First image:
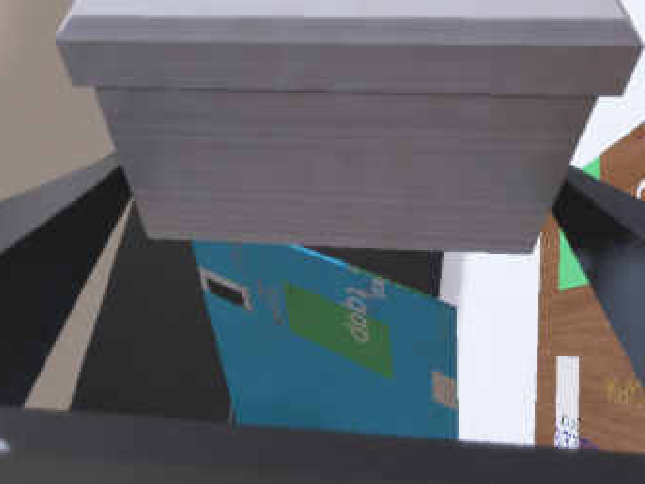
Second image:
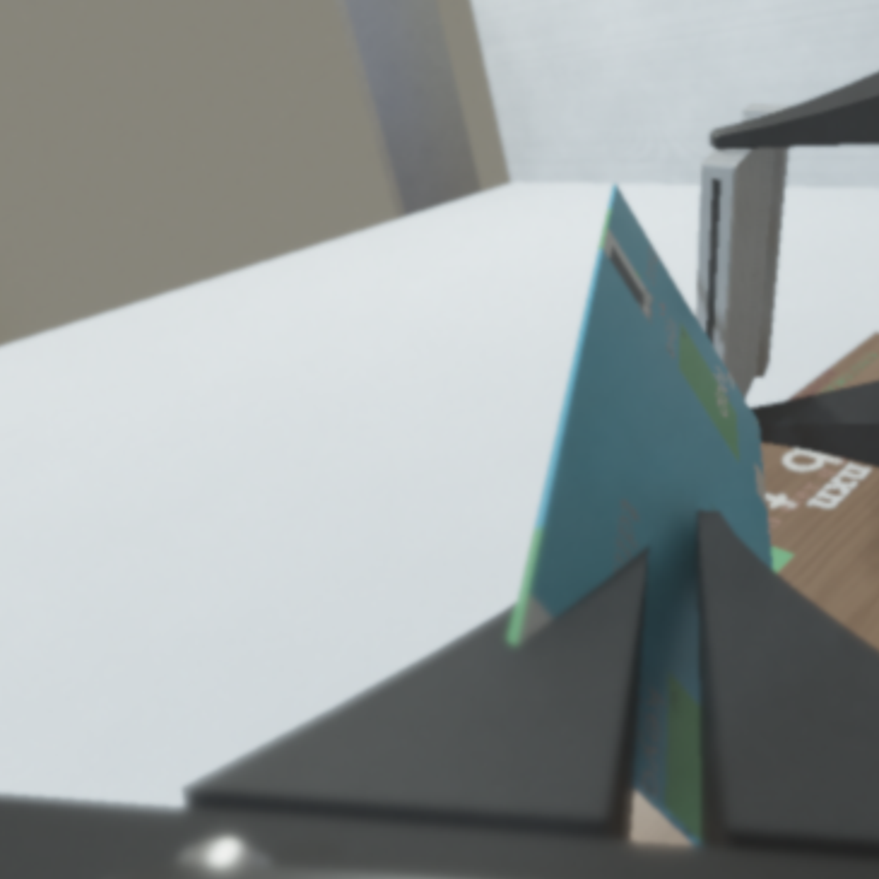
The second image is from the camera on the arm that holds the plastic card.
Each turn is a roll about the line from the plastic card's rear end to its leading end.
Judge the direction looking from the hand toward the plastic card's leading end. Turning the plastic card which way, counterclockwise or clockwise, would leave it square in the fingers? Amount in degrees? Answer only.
29° clockwise
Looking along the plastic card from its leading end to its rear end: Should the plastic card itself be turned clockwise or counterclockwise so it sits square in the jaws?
counterclockwise
